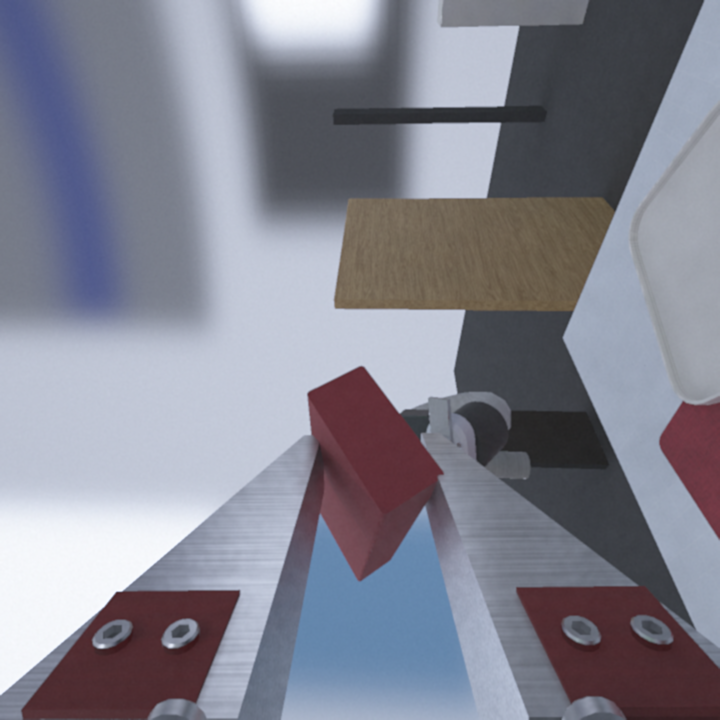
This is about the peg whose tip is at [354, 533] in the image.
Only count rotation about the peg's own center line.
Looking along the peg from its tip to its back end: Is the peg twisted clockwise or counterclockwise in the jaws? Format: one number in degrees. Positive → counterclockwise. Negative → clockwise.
-32
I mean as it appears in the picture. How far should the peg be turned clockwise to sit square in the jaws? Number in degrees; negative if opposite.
32
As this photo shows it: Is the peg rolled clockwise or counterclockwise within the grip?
counterclockwise
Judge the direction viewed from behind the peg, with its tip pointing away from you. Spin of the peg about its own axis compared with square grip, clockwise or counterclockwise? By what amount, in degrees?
counterclockwise, 32 degrees
